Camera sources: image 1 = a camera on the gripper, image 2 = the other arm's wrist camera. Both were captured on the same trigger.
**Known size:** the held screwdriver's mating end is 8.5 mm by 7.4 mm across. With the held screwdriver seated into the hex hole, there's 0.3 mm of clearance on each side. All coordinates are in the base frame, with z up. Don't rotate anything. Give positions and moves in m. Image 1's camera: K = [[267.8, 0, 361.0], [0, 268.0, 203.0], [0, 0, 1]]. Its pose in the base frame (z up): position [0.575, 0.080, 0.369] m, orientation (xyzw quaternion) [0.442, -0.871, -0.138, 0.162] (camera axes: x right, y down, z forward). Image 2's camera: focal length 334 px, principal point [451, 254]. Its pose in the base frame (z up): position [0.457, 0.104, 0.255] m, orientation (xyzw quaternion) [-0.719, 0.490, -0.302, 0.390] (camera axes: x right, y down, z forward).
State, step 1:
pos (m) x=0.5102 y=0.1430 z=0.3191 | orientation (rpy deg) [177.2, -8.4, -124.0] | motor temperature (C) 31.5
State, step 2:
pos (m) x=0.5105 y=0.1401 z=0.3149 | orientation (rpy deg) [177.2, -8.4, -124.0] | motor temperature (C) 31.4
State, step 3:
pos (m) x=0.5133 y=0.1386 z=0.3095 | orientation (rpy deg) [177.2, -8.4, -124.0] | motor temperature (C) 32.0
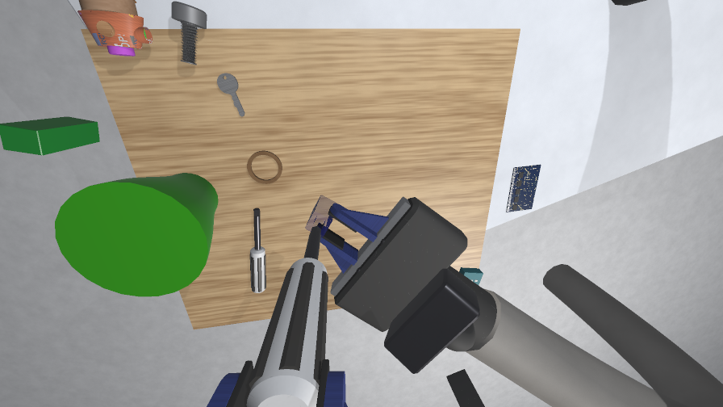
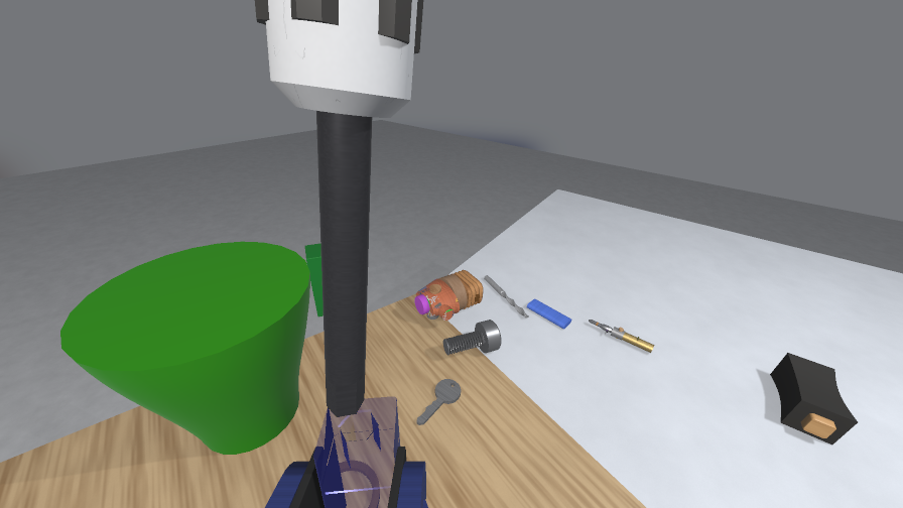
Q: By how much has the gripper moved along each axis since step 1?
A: x=0.0031 y=-0.0044 z=-0.0096

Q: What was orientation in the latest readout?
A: [177.2, -8.4, -124.0]

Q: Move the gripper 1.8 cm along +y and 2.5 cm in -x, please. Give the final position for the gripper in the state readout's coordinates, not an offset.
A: x=0.4883 y=0.1566 z=0.3095
